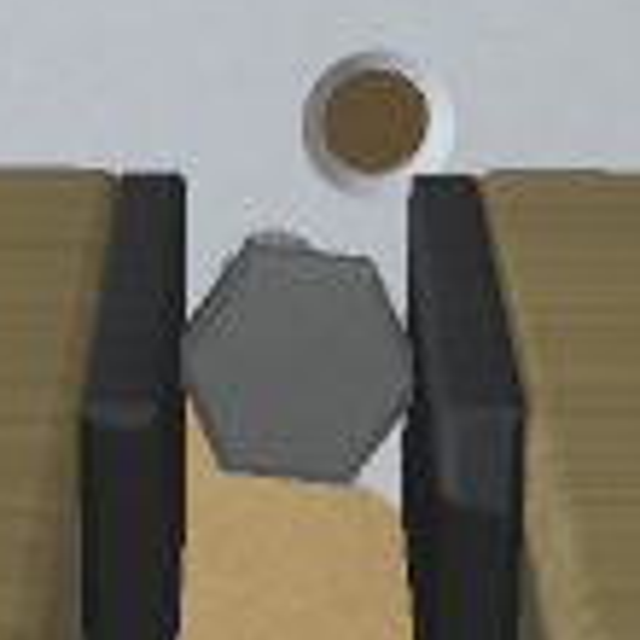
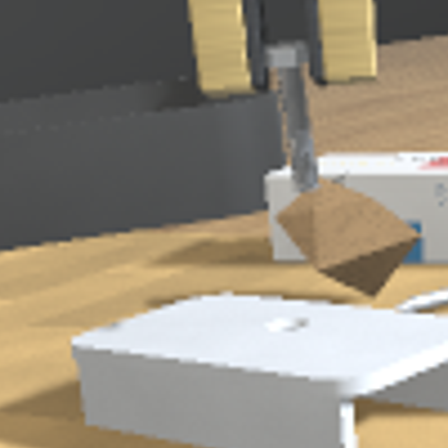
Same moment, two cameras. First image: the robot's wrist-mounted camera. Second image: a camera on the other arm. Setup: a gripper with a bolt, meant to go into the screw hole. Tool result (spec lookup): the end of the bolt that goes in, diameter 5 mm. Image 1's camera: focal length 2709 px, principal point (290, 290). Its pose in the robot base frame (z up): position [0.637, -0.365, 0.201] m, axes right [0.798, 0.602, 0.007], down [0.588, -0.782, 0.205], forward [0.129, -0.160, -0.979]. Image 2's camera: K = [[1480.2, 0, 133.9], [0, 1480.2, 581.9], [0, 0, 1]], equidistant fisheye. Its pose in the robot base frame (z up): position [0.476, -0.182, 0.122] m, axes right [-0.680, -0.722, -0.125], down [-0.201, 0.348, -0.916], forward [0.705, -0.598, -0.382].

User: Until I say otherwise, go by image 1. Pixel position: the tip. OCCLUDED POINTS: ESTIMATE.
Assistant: (272, 284)

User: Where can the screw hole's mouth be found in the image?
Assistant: (377, 126)

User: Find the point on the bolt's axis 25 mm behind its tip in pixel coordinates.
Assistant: (297, 364)

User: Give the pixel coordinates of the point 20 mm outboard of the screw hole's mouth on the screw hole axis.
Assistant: (394, 189)

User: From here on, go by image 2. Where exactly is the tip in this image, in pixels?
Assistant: (307, 188)

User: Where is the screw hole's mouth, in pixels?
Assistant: (288, 324)

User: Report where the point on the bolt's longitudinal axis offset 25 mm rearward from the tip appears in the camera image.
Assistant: (287, 54)

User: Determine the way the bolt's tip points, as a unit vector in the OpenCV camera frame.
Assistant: [0.17, 0.87, 0.46]

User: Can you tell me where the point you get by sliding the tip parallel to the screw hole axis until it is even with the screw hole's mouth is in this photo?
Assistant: (319, 317)

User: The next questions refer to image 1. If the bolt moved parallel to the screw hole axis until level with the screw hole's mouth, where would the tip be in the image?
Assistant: (272, 191)

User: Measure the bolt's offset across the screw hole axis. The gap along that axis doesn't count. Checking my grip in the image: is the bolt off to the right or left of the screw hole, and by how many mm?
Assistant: Left, 6 mm

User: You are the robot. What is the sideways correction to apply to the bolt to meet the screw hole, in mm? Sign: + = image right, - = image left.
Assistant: +6 mm

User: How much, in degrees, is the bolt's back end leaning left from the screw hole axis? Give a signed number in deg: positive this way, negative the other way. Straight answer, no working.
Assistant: -2

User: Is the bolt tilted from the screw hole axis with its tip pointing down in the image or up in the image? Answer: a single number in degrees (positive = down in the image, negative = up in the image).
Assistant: 5

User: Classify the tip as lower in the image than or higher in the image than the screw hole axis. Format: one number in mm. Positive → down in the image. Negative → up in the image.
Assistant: 3

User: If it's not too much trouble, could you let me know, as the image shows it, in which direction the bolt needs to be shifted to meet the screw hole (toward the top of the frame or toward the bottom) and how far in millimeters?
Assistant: Toward the top of the frame, 3 mm
